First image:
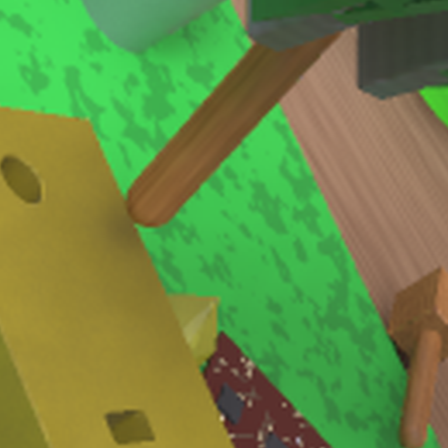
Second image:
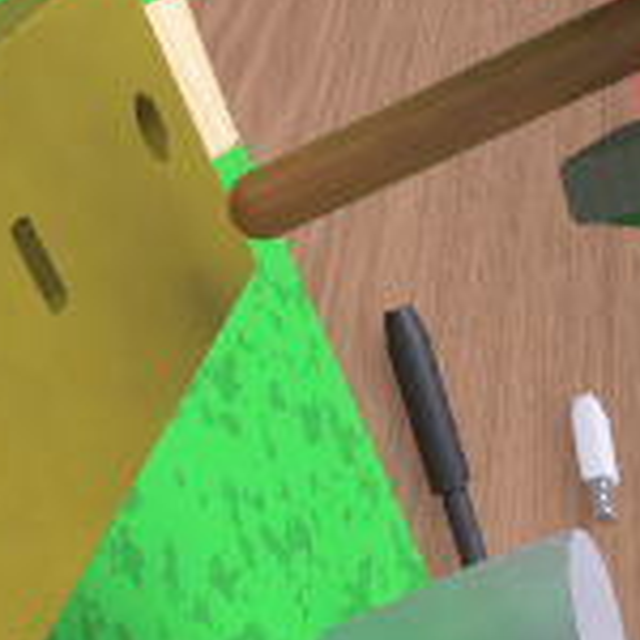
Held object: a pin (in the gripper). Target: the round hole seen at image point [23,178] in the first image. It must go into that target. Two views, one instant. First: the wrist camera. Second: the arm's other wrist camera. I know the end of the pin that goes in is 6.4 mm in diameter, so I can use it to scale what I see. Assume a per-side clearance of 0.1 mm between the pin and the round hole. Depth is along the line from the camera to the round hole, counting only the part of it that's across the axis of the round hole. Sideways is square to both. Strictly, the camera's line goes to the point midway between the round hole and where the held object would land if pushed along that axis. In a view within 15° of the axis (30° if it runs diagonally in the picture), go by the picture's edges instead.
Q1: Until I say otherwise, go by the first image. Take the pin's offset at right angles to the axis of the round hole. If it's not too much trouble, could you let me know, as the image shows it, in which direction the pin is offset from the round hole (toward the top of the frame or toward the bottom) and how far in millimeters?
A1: Toward the bottom of the frame, 12.5 mm

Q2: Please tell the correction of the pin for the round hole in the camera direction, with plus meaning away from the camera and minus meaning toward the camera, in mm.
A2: -3.1 mm

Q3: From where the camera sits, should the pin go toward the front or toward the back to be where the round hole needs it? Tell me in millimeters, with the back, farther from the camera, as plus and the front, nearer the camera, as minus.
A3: -3.1 mm

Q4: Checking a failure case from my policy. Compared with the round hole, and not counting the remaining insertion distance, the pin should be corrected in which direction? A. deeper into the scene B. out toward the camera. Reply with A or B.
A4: B

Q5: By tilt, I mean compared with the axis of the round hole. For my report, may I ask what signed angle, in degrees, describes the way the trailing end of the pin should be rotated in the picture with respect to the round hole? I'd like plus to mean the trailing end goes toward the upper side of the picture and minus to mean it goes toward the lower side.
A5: -9°

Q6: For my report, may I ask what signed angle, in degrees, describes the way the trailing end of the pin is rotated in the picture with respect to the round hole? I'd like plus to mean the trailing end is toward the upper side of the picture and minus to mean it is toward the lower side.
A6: +9°
